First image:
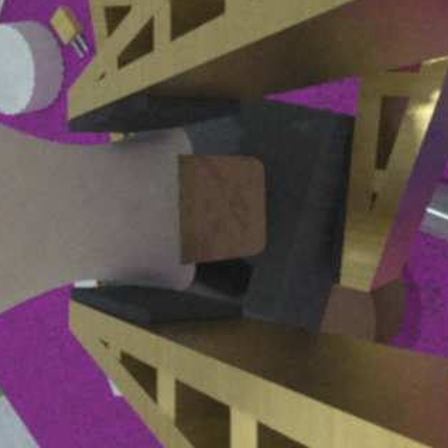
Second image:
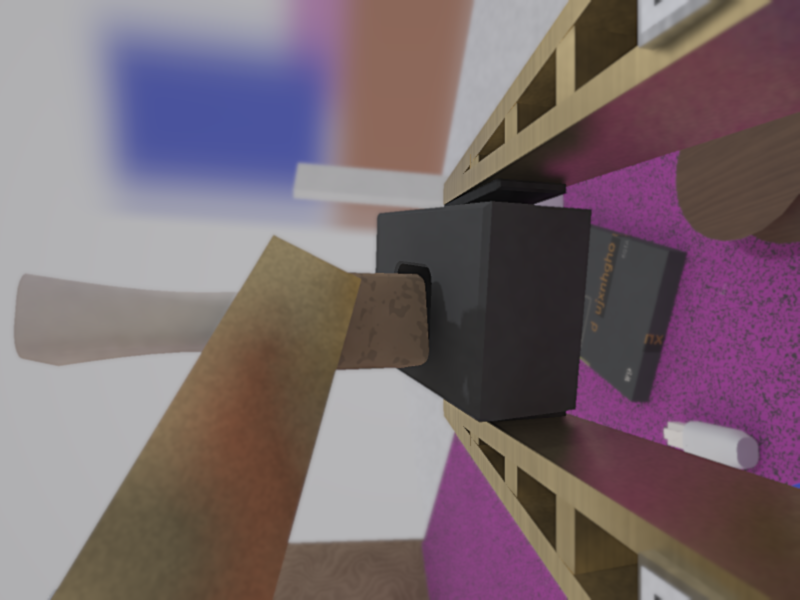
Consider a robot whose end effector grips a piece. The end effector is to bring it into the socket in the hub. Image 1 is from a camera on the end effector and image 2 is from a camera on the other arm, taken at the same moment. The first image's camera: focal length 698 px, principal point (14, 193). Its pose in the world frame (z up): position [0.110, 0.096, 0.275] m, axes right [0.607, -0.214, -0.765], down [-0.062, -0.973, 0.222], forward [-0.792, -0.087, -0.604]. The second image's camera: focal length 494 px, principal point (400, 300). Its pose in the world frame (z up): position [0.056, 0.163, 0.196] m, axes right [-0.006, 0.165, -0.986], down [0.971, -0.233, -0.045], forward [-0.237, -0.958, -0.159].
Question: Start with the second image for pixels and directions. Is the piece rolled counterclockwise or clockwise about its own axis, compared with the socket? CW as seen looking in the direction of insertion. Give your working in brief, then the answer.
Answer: Across its tip, its midline runs from (407, 283) to (412, 364)
Matched to the socket, that would run from (412, 282) to (407, 363)
So it's rolled about 17° counterclockwise
=> counterclockwise
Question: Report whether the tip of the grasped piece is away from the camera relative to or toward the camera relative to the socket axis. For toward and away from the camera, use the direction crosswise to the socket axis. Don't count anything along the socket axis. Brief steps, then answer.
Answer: The second image: tip at (409, 323), socket at (410, 307)
The first image: tip at (223, 206), socket at (212, 239)
Let g be the gap along the axis, d the offset away from the second image's camera, and s the offset downward in the second image
s ≈ 3.0 mm
In the second image it looks 0.1 mm out along the axis: 0.91 g + 0.42 d - 0.01 s = 0.1
In the first image it looks -5.3 mm across the axis (down is positive): 0.98 d + 0.22 s = -5.3
Solving: g = 2.9 mm, d = -6.1 mm
=> toward
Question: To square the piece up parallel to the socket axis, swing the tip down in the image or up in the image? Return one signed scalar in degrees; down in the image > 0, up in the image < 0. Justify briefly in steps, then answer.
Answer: Tip at (409, 323)
50 mm back along its center line: (91, 324)
If it were straight, that would be at (89, 335)
The difference has a component of 10.7 px up in the image
At about 6.99 px/mm, that's 10.7 / 6.99 = 1.5 mm
Its rear end leans asin(1.5 / 50) = 2° that way, so its tip points down in the image
=> -2
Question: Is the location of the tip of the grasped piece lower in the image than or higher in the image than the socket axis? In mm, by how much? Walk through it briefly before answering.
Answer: Tip at (409, 323), socket at (410, 307)
Gap along the axis ≈ 2.9 mm
Pushed straight in, it lands at (424, 322)
Its miss has a component of 15.8 px down in the image
Scale that way ≈ 5.26 px/mm
Offset = 15.8 / 5.26 = 3.0 mm
=> lower, 3.0 mm
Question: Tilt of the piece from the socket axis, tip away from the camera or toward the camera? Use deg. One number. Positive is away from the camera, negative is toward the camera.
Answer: -2
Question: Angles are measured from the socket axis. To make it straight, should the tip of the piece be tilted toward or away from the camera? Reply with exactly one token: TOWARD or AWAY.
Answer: AWAY
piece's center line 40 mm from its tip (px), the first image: (52, 214)
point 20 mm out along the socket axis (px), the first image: (143, 243)
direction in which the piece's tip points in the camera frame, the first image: [0.74, -0.01, 0.67]
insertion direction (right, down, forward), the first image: [0.72, 0.01, 0.69]
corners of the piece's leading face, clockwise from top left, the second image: (393, 291), (424, 274), (429, 361), (397, 366)
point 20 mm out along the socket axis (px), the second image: (308, 309)
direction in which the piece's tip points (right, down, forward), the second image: [0.93, 0.01, 0.37]
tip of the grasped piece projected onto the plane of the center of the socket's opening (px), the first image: (231, 206)
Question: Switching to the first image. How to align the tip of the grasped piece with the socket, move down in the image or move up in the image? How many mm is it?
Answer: down, 5.5 mm
